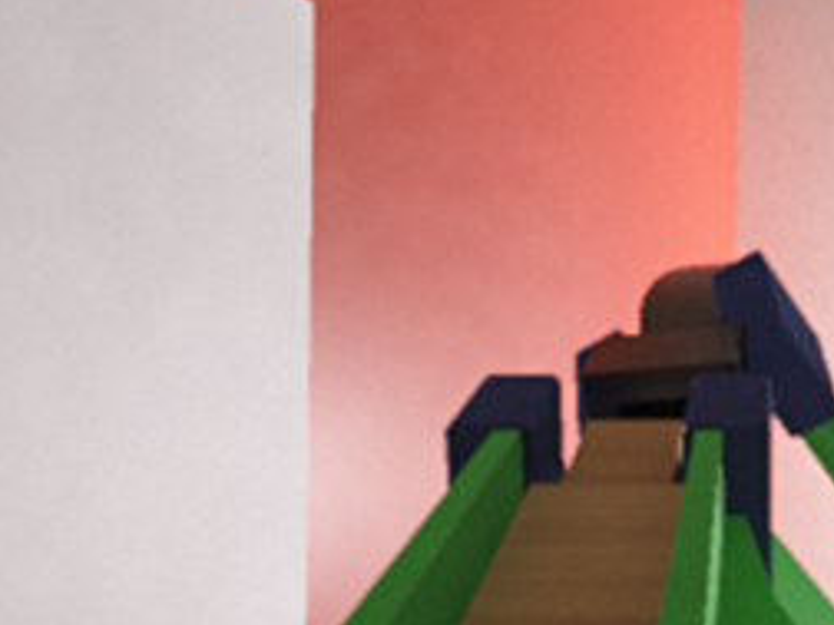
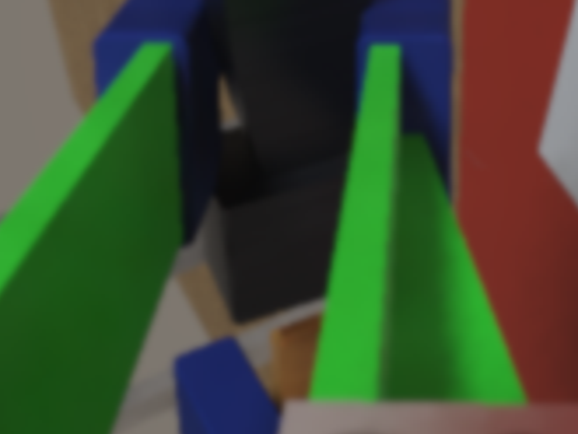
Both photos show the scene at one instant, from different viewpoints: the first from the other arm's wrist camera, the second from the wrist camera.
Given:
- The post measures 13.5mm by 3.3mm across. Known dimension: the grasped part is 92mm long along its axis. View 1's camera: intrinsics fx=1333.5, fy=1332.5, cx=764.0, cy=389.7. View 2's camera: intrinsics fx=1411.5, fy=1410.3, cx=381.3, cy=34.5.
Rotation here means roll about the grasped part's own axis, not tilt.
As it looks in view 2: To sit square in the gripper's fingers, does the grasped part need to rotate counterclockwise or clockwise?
clockwise
